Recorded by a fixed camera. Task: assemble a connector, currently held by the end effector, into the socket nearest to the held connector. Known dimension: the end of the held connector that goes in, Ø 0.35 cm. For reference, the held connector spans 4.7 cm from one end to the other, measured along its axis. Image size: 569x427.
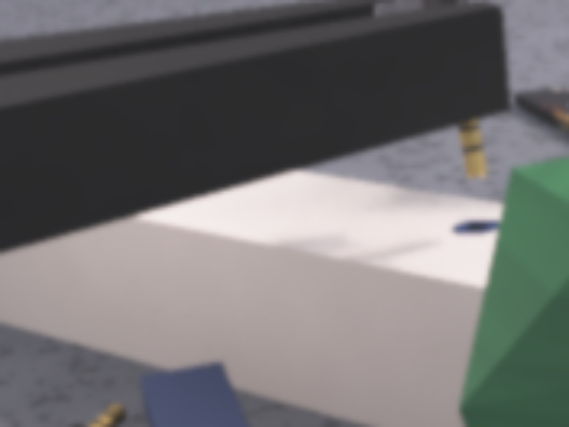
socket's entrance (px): [476, 227]
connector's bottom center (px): [477, 176]
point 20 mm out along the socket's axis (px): [465, 111]
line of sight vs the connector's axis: 89°
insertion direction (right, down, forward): [0.10, 0.93, 0.35]
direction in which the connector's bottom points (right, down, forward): [0.18, 0.98, 0.10]
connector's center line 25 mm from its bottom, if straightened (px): [464, 28]
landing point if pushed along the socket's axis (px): [482, 227]

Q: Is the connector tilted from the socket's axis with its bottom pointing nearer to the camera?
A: yes

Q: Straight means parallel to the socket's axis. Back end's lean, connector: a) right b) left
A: b

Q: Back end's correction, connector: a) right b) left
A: a

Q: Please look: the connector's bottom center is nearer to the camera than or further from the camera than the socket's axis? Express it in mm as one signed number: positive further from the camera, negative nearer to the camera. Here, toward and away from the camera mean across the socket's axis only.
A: -1
